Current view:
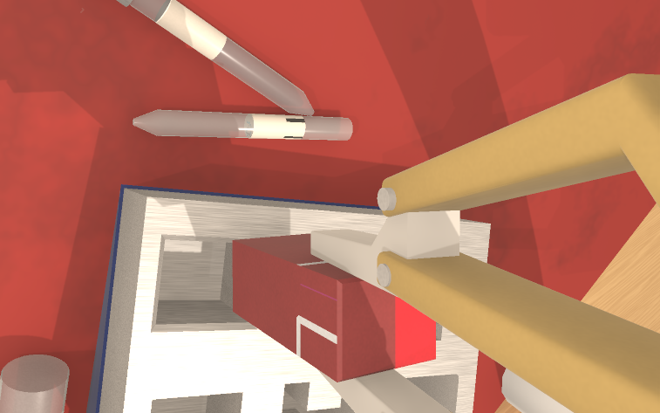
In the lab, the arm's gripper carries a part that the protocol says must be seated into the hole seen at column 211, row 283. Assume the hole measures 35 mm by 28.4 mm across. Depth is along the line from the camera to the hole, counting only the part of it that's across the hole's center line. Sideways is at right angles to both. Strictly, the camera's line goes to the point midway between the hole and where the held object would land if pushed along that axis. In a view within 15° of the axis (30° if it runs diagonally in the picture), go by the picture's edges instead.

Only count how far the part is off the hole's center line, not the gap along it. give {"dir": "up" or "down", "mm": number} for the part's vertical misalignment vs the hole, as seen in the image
{"dir": "up", "mm": 14}
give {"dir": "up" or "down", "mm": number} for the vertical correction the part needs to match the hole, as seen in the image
{"dir": "down", "mm": 14}
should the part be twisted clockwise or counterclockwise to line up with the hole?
clockwise
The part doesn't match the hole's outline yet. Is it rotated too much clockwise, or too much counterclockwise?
It's rotated too much counterclockwise.
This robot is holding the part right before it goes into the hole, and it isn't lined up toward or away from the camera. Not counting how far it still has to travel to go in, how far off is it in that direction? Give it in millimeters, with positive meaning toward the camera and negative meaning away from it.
-13 mm
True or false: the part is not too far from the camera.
False
